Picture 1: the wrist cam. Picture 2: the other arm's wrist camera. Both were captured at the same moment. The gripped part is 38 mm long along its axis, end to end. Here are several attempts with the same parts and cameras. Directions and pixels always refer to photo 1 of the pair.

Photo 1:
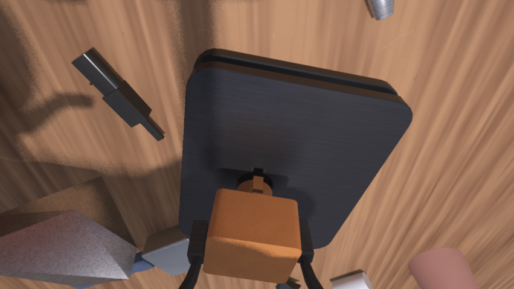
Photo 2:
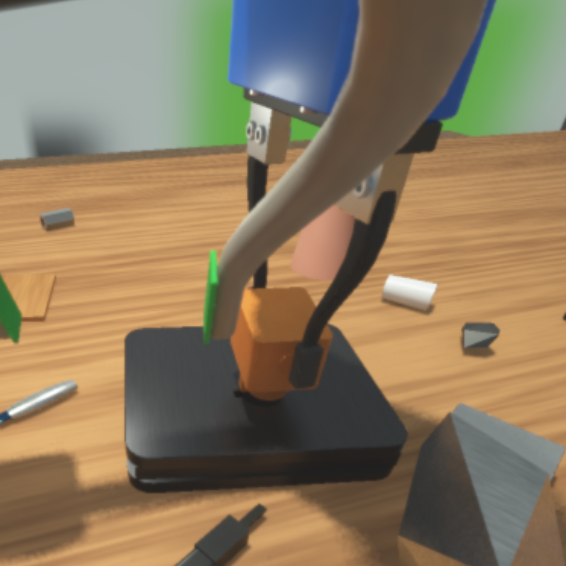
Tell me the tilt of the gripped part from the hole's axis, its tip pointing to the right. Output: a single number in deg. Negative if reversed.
4

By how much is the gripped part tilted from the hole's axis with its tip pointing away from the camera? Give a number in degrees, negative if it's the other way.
1
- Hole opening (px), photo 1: [254, 186]

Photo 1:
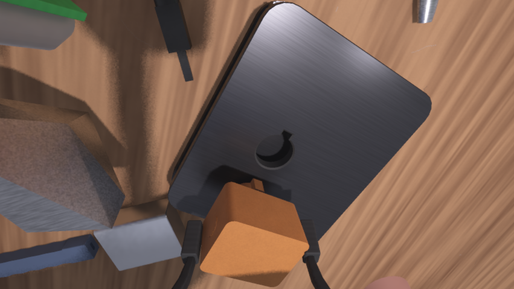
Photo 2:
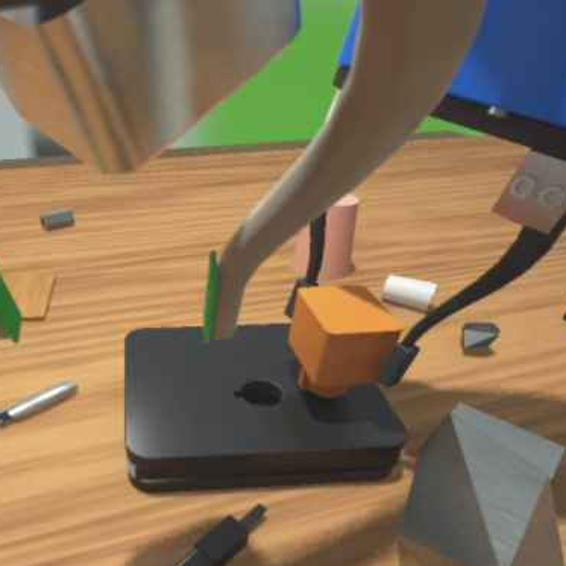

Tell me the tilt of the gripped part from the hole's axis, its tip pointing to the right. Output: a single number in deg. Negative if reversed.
0

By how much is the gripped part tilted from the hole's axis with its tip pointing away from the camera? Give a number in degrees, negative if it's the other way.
0
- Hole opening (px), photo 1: [274, 152]
